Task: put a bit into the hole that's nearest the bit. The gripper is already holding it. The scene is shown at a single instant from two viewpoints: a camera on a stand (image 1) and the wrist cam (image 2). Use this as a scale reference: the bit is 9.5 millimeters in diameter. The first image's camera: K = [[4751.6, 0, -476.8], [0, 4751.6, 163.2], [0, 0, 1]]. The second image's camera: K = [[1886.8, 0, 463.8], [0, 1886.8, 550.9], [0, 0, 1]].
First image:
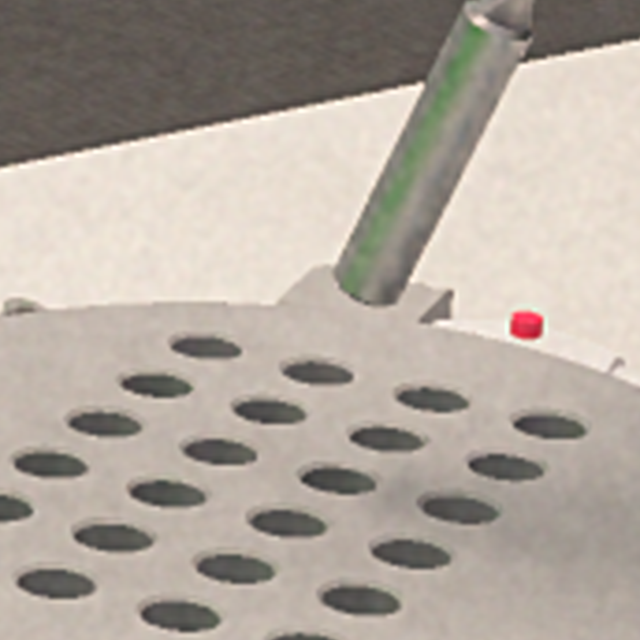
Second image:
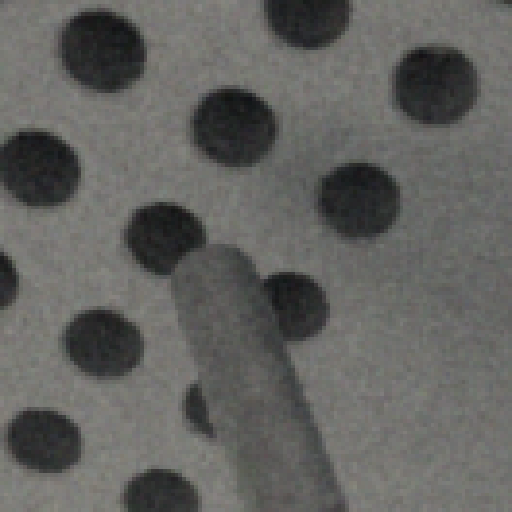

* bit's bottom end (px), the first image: (363, 290)
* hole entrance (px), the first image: (338, 477)
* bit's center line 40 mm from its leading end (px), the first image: (491, 35)
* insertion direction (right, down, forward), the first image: [-0.02, 0.94, 0.34]
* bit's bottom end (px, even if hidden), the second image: (211, 276)
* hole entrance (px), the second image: (234, 130)
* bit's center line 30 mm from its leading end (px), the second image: (277, 460)
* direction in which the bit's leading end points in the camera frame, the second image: [-0.30, -0.68, 0.67]
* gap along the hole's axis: 29 mm
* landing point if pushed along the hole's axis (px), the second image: (238, 166)
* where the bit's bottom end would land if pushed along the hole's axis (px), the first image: (346, 490)
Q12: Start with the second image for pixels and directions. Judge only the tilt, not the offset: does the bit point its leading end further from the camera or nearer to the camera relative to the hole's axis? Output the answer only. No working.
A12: nearer
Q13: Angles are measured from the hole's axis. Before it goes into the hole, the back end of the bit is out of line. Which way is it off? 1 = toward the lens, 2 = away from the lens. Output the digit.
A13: 2
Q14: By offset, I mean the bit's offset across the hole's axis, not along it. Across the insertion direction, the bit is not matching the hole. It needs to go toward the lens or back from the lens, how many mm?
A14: Toward the lens, 4 mm.
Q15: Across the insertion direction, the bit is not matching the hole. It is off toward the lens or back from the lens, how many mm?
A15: Back from the lens, 4 mm.
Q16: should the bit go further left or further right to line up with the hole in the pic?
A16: further left
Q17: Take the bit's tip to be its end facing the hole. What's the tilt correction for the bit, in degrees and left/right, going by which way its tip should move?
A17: 20° right
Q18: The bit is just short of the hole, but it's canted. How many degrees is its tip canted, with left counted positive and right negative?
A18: +20°
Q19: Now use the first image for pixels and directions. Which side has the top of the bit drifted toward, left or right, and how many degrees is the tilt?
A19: Right, 19°
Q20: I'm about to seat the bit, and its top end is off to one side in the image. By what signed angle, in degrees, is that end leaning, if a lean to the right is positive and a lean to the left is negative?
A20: 19°
